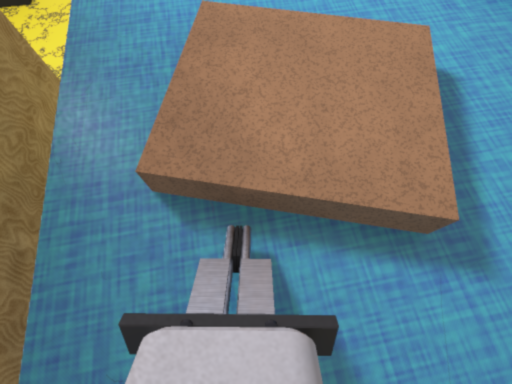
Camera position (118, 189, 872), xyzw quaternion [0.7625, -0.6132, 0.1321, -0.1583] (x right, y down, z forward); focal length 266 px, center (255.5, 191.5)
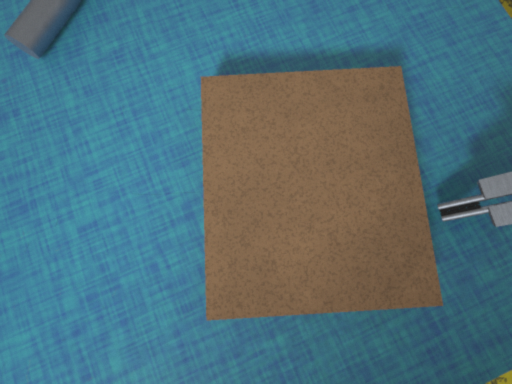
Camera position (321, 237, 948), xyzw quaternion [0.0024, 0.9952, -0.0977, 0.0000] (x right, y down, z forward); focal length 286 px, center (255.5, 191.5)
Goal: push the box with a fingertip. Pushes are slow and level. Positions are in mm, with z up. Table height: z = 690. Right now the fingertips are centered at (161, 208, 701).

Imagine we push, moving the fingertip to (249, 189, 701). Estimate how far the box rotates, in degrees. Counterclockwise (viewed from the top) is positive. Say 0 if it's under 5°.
0
